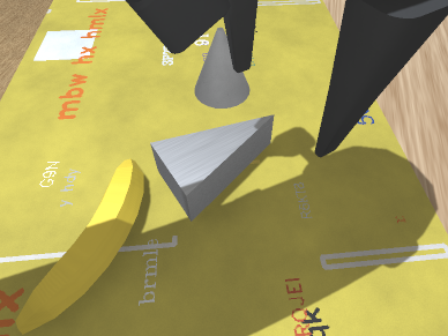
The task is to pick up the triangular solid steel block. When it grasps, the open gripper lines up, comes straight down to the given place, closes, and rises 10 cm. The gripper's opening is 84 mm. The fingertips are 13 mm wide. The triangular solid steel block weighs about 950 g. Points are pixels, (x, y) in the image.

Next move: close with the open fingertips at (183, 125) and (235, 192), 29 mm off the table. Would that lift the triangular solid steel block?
Yes
